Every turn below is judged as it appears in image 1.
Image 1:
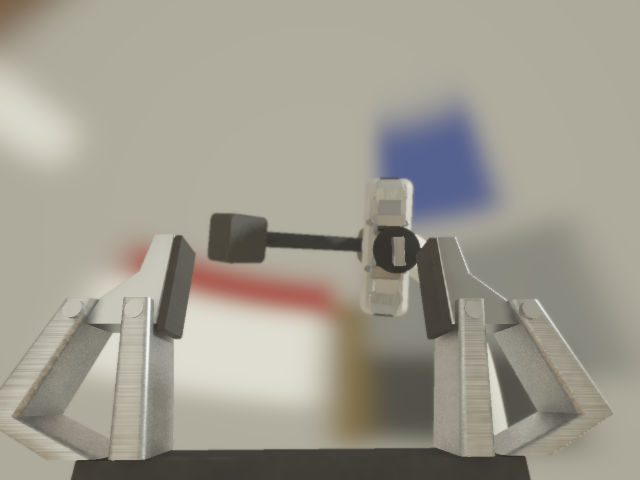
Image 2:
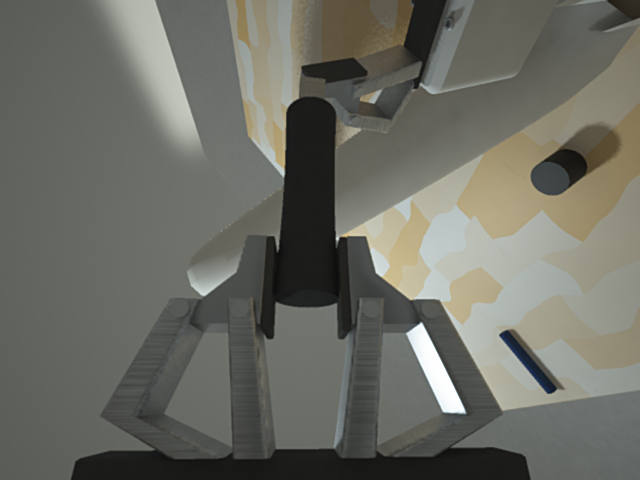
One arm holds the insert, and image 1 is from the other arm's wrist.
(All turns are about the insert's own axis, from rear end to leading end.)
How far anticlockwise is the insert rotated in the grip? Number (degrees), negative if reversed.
+5
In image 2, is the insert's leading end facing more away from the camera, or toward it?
Away
